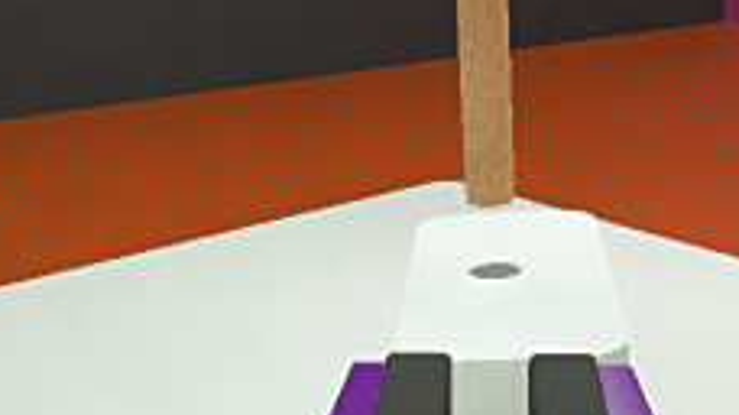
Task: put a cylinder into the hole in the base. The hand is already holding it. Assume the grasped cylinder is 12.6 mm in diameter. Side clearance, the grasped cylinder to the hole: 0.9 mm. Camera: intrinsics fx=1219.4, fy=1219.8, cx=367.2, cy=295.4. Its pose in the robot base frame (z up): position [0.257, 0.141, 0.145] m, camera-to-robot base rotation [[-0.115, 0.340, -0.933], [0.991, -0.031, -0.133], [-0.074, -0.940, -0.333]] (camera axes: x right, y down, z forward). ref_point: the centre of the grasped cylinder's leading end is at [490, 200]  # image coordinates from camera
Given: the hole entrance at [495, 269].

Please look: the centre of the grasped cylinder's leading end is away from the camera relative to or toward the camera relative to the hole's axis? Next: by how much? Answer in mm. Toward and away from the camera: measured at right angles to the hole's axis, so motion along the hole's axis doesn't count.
Hard to tell from this view: probably between 9.0 mm toward and 3.0 mm away. A closer look or another angle would help.
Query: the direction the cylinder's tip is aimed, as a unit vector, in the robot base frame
[0.00, 0.00, -1.00]
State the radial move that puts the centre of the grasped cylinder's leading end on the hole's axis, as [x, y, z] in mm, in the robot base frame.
[-0.5, 0.5, 0.0]
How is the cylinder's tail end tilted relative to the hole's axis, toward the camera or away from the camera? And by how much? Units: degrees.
toward, 0.1°
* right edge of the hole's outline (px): [522, 268]
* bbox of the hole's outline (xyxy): [468, 261, 522, 278]
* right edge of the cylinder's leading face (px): [514, 199]
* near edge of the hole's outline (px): [495, 278]
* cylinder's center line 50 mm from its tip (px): [482, 6]
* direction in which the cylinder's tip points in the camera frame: [0.07, 0.94, 0.33]
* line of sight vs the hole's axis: 71.4°
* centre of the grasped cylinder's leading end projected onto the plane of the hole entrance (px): [493, 270]
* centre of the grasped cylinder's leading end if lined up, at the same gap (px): [492, 200]
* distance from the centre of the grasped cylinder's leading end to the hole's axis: 0.7 mm
